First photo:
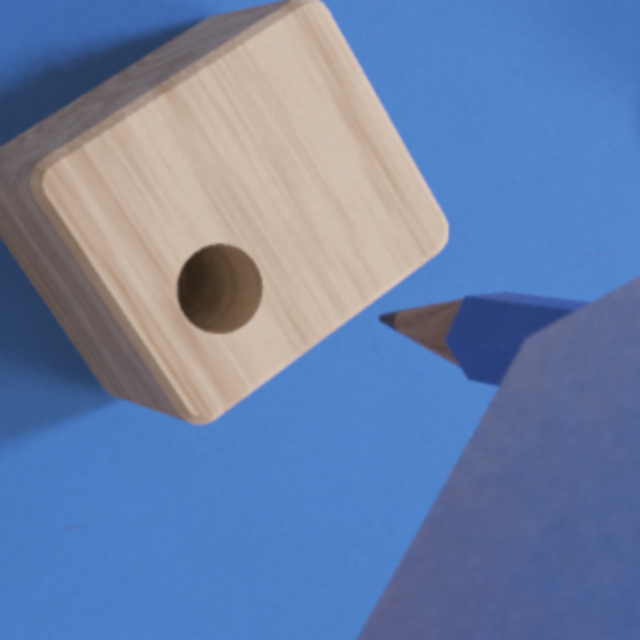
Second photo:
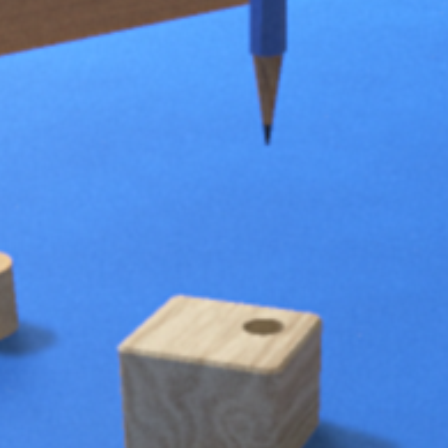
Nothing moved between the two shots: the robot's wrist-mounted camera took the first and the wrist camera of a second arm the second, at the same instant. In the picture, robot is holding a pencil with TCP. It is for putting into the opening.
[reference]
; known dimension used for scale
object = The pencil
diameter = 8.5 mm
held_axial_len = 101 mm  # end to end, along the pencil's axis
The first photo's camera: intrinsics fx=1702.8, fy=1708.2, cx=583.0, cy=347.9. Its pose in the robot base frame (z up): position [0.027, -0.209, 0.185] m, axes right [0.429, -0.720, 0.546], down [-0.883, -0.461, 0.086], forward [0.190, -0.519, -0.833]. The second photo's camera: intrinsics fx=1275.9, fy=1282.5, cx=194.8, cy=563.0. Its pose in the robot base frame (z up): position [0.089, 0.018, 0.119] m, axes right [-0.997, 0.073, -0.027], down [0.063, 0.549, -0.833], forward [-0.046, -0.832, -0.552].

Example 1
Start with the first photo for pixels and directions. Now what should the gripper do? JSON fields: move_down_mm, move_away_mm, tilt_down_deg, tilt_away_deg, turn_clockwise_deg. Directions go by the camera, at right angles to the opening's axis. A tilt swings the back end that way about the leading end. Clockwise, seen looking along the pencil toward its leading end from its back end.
{"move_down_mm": -0.4, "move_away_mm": 0.8, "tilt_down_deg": 0, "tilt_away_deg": 0, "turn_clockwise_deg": 0}
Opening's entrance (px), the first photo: (220, 289)
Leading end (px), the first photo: (382, 318)
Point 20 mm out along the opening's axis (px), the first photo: (287, 299)
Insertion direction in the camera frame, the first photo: [-0.55, -0.09, 0.83]
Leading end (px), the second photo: (267, 145)
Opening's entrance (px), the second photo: (263, 326)
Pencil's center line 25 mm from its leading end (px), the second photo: (268, 30)
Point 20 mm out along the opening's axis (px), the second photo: (264, 249)
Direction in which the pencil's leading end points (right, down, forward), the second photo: [0.03, 0.84, 0.55]
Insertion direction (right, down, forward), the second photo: [0.03, 0.83, 0.55]
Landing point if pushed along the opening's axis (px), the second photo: (266, 327)
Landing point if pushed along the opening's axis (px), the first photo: (213, 291)
